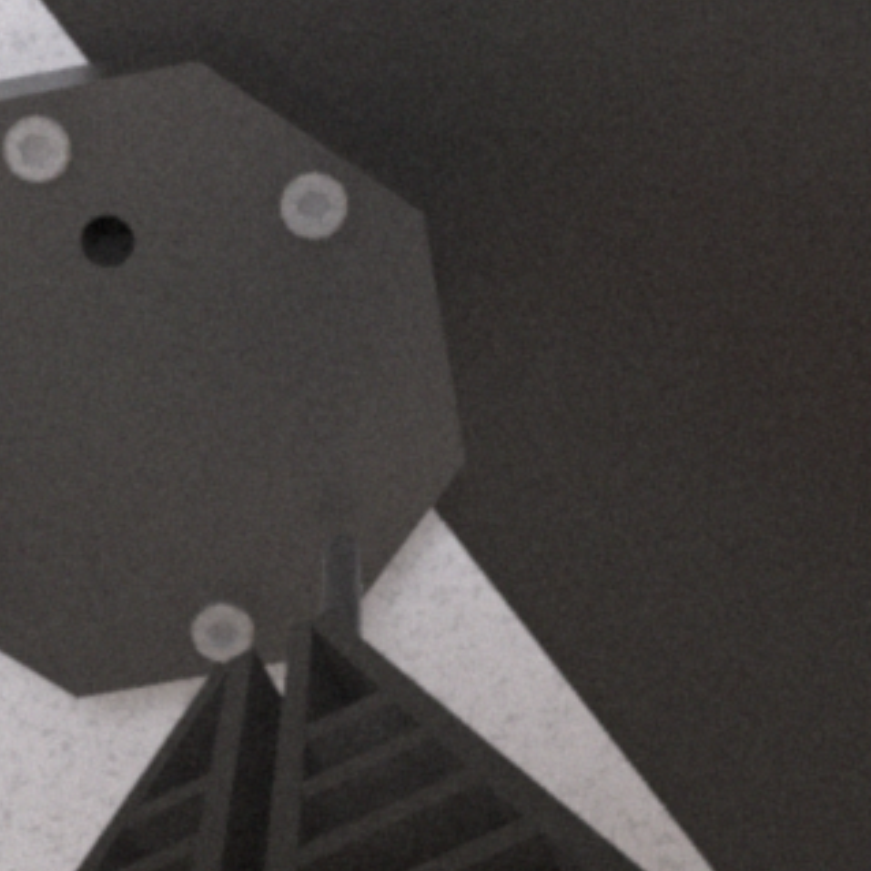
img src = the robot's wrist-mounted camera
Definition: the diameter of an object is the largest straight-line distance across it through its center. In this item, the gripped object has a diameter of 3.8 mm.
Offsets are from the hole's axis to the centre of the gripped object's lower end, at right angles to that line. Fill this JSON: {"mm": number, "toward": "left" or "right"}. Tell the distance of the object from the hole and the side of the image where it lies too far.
{"mm": 26.8, "toward": "right"}

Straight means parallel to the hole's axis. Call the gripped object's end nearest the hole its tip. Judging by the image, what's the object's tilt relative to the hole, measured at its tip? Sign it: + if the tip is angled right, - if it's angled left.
2°

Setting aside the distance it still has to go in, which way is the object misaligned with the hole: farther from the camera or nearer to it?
Farther

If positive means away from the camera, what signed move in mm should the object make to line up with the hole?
-27.4 mm

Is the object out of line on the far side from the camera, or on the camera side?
On the far side from the camera, 27.4 mm.
